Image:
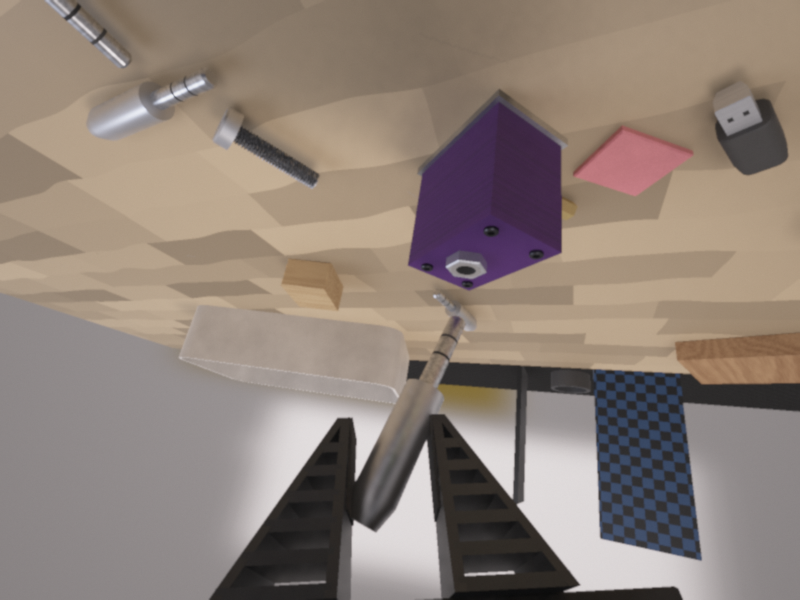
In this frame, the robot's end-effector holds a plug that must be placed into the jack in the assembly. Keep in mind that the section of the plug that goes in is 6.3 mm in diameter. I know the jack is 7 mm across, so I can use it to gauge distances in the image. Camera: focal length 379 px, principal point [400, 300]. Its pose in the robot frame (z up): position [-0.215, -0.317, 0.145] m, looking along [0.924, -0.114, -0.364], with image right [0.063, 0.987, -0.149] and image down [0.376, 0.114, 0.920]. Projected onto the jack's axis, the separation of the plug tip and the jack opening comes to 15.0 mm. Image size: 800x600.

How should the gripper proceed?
Swing the plug's rear end 16° to the right and 15° away from the viewer, pivoting on its tip. Shift the plug 1.0 mm to the right and 10.0 mm toward the viewer. Then slide it straight in.
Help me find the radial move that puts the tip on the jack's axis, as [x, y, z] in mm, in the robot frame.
[-10.0, 0.5, 0.0]
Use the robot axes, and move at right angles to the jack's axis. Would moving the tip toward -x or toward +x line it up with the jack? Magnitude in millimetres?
-x, 10.0 mm
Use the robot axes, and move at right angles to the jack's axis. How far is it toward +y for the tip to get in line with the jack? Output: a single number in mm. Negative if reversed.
+0.5
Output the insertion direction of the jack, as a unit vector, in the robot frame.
[0.00, 0.00, -1.00]
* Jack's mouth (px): [465, 270]
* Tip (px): [458, 319]
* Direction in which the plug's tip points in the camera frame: [0.44, -0.74, 0.52]
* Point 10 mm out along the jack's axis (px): [463, 296]
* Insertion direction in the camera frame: [0.15, -0.92, 0.36]
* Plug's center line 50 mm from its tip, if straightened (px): [443, 468]
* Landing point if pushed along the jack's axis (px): [462, 282]
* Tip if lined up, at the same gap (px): [462, 310]
